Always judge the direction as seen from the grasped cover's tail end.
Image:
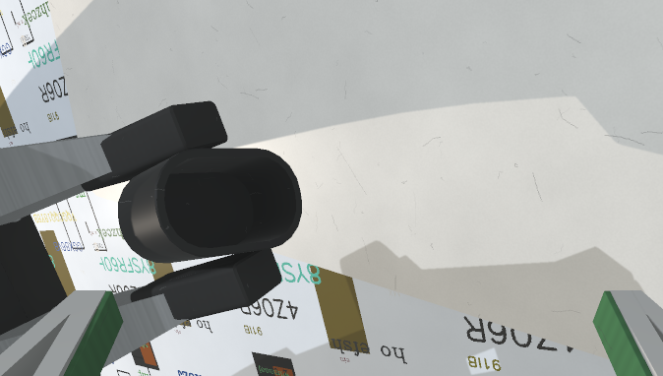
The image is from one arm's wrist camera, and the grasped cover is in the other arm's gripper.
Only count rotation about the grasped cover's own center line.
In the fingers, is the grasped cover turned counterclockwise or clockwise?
counterclockwise

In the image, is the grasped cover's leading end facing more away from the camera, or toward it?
toward
